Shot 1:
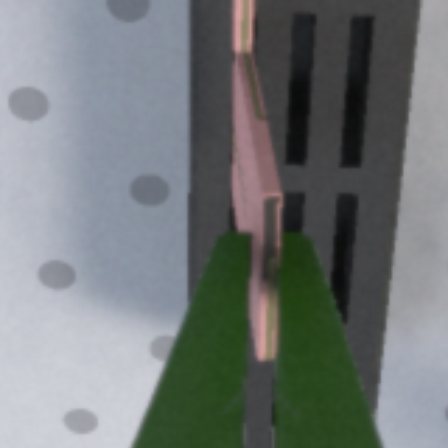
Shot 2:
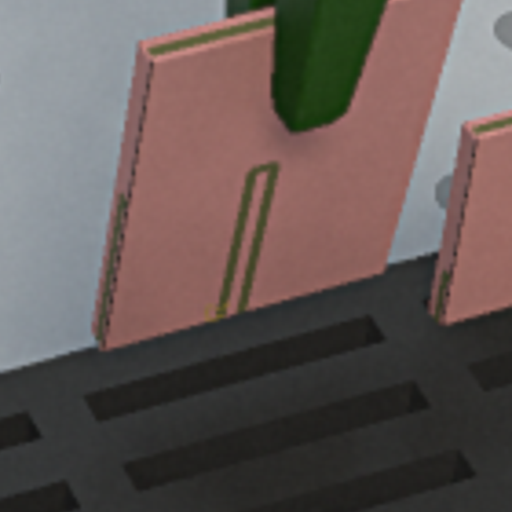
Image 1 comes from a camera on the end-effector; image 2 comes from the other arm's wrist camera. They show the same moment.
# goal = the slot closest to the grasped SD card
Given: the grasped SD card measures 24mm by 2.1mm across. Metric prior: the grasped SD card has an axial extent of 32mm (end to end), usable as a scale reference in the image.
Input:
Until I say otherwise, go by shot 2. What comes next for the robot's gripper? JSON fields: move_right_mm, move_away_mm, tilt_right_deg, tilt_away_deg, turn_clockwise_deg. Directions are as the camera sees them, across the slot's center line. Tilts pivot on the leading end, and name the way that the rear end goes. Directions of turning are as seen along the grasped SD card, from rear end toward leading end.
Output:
{"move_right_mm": 0.4, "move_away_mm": 0.2, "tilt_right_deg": -4, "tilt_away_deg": 6, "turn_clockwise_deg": 1}

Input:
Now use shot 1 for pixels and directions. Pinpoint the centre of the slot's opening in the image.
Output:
(243, 89)

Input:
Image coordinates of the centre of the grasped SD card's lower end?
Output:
(241, 122)

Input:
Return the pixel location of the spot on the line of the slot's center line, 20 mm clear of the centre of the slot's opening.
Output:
(238, 177)

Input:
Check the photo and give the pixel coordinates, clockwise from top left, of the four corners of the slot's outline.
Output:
(234, 10), (257, 11), (252, 164), (230, 163)

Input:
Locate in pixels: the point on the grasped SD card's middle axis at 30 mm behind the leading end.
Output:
(266, 269)

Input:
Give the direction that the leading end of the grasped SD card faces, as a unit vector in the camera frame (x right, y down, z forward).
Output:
[-0.12, -0.49, 0.86]

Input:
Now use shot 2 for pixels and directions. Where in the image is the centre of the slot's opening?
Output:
(235, 367)

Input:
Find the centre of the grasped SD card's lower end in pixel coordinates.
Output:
(238, 302)

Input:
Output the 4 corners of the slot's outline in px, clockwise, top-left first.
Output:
(82, 395), (369, 314), (387, 340), (97, 422)

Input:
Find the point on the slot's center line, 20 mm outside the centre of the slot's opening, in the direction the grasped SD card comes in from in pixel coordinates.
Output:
(256, 179)

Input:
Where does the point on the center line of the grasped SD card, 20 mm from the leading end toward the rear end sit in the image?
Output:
(278, 128)

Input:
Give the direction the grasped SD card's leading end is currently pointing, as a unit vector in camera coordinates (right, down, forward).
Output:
[-0.05, 0.53, 0.84]

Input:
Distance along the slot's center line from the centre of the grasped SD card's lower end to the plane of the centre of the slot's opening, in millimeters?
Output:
7.3 mm

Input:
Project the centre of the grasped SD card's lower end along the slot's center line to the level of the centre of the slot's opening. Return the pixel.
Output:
(231, 368)

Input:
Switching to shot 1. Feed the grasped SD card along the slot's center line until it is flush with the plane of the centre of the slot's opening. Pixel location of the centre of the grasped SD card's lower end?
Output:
(243, 92)
